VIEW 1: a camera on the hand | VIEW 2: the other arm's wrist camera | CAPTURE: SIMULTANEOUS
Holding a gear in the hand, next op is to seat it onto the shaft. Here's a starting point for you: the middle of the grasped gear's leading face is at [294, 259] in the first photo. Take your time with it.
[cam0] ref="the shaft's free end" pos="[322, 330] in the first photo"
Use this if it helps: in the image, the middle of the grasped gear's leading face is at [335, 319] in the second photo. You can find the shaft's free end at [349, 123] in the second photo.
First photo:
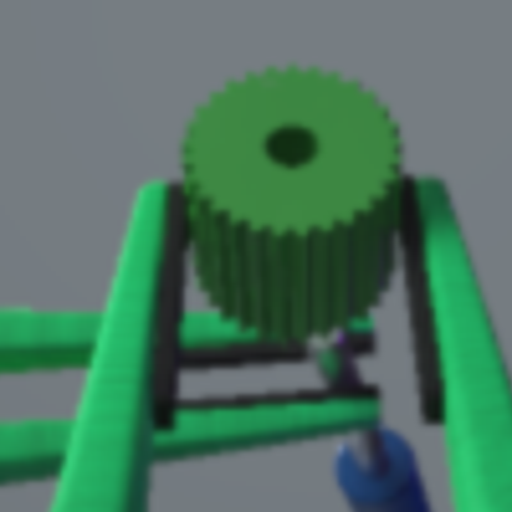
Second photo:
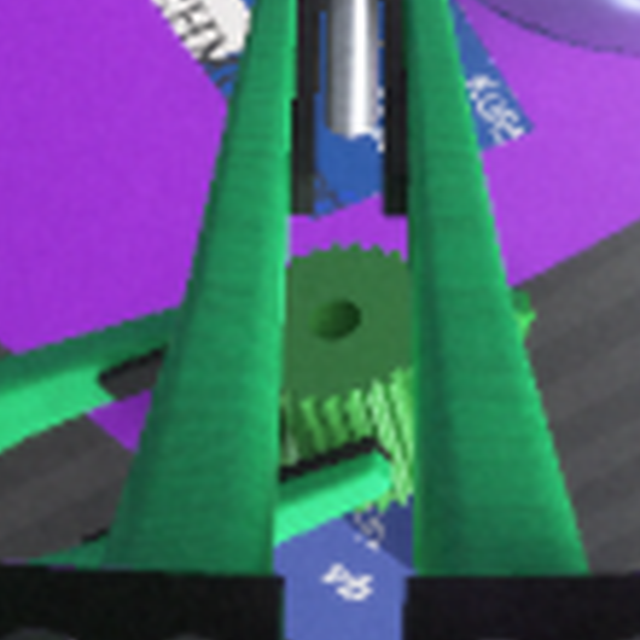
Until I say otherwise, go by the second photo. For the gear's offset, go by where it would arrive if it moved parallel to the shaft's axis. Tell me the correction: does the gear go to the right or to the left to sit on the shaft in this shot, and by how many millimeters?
To the right, 1.2 millimeters
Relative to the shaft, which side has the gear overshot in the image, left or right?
Left
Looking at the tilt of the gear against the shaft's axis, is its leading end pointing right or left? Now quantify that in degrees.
Left, 12 degrees
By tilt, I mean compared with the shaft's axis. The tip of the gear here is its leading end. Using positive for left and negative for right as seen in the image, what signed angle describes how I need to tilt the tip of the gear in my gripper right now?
-12°
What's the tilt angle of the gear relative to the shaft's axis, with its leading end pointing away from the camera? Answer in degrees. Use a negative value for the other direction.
-8
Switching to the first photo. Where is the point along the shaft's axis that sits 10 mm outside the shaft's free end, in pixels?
[311, 301]
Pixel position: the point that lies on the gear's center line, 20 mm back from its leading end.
[292, 146]
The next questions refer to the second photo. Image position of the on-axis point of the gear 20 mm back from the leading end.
[370, 430]
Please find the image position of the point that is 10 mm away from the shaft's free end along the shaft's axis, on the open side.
[348, 203]
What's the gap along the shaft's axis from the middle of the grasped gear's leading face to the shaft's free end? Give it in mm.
25.9 mm
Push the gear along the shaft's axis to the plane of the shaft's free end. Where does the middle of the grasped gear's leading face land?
[336, 121]
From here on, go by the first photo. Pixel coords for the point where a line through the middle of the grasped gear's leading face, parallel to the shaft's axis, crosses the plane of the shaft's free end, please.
[325, 339]
